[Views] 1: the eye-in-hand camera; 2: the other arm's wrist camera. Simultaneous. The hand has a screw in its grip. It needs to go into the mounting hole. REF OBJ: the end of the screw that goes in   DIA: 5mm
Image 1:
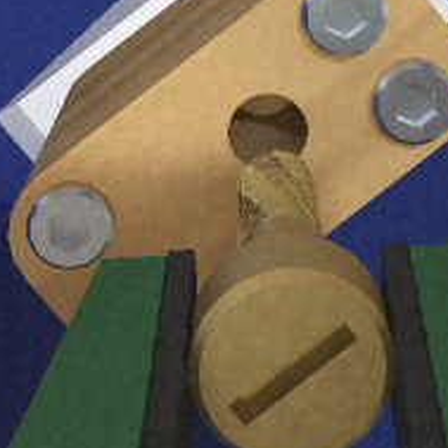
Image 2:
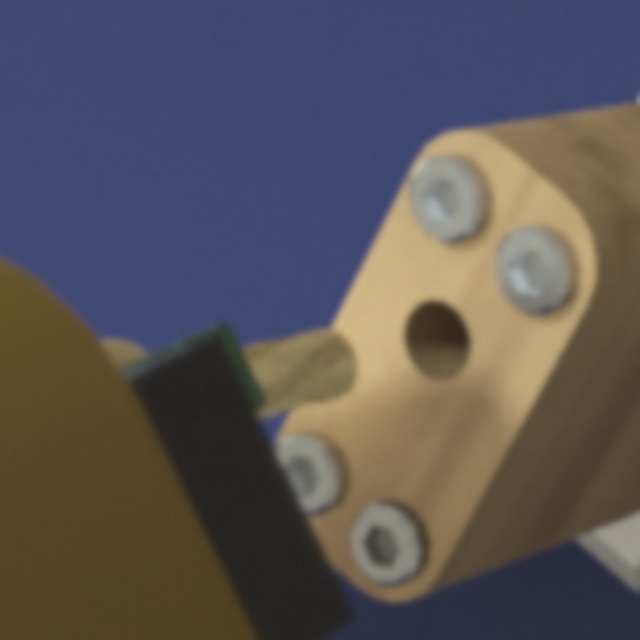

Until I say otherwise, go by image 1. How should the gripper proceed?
It's lined up and straight, so push it straight in.
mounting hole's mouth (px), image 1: (268, 132)
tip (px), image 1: (275, 185)
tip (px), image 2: (331, 363)
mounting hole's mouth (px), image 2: (437, 340)
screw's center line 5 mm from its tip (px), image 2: (285, 374)
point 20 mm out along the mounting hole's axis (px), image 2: (262, 384)
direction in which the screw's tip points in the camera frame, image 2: [0.51, -0.23, 0.83]
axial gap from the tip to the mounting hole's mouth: 12.5 mm
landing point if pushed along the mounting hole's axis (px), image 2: (437, 336)
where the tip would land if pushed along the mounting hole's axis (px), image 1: (270, 129)
